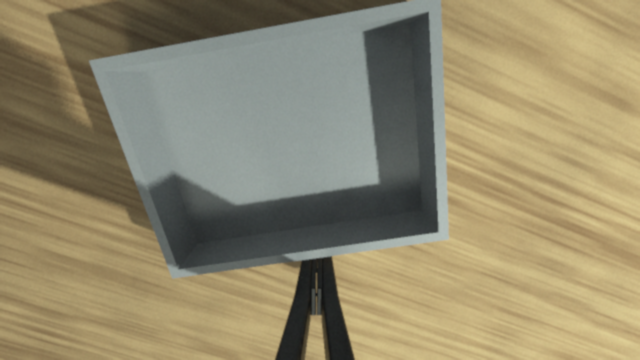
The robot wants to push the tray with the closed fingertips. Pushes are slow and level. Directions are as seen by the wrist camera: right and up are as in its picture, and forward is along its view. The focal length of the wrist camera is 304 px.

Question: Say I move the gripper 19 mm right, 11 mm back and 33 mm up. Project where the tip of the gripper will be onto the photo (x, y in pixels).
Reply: (357, 202)

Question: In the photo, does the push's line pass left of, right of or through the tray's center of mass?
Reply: Right of it

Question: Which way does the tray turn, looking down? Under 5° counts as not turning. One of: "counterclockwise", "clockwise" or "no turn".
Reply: counterclockwise
